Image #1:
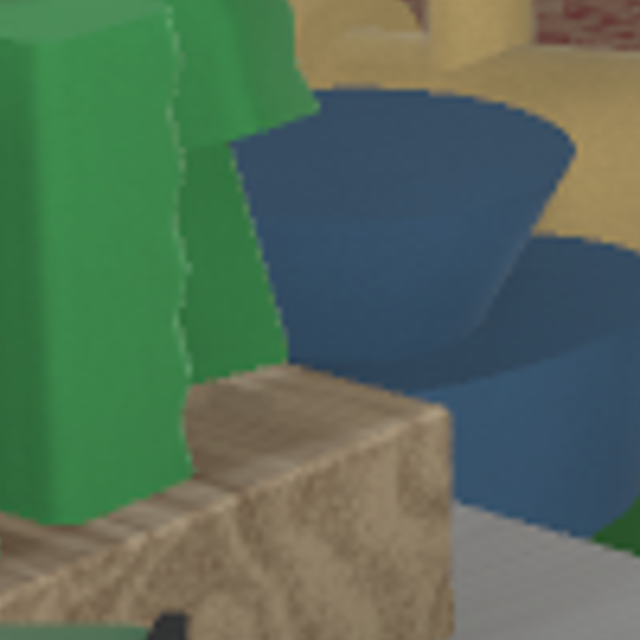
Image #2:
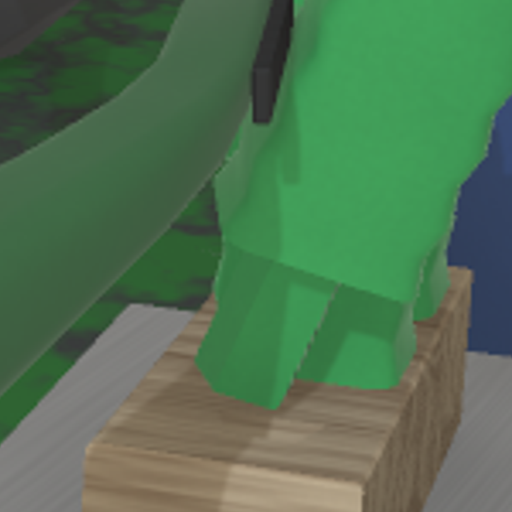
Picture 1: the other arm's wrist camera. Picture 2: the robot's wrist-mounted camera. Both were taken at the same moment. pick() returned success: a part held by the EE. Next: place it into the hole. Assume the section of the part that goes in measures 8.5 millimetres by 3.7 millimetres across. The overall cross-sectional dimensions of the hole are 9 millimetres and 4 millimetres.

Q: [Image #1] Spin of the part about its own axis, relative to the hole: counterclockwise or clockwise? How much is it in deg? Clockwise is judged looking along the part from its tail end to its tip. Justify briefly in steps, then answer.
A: Across its tip, its midline runs from (183, 384) to (298, 356)
Matched to the hole, that would run from (196, 379) to (285, 361)
So it's rolled about 22° counterclockwise
Answer: 22 degrees counterclockwise
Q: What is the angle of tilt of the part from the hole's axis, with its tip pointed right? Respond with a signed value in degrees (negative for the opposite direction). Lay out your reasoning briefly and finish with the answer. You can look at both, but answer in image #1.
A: Tip at (240, 370)
10 mm back along its center line: (197, 218)
If it were straight, that would be at (236, 219)
The difference has a component of 39.6 px left
At about 16.04 px/mm, that's 39.6 / 16.04 = 2.5 mm
Its tail end leans asin(2.5 / 10) = 14° that way, so its tip points right
Answer: 14
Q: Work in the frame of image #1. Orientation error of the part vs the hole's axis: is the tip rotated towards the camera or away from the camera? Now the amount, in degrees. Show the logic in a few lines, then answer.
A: If it were straight, the part would be seen about 70° from end-on
It's seen about 85° from end-on
Its tail end leans 85 - 70 = 15° away from the camera, so its tip points towards the camera
Answer: 15 degrees towards
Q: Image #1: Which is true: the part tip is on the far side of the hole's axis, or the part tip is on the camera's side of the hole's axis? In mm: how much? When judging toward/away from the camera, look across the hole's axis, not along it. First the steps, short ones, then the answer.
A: Image #1: tip at (240, 370), hole at (224, 395)
Image #2: tip at (242, 389), hole at (265, 427)
Let g be the gap along the axis, d the offset away from image #1's camera, and s the offset to the right in image #1
s ≈ 1.1 mm
In image #1 it looks 1.6 mm out along the axis: 0.94 g + 0.34 d = 1.6
In image #2 it looks 2.9 mm out along the axis: 0.91 g - 0.35 d - 0.2 s = 2.9
Solving: g = 2.5 mm, d = -2.3 mm
Answer: 2.3 mm to the camera's side
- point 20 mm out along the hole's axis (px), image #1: (215, 94)
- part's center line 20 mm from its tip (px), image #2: (342, 177)
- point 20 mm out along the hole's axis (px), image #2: (282, 187)
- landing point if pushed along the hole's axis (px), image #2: (240, 418)
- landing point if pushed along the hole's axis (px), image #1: (241, 407)
